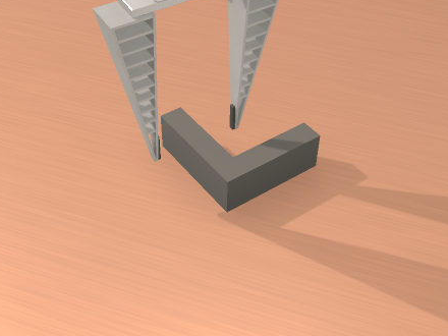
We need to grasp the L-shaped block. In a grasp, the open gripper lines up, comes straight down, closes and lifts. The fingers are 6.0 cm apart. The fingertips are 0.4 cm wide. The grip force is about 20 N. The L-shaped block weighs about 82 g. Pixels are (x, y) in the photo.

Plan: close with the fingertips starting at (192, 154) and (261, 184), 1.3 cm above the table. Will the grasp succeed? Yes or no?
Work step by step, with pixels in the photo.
Way in: a finger hits the L-shaped block at (192, 134).
Answer: No
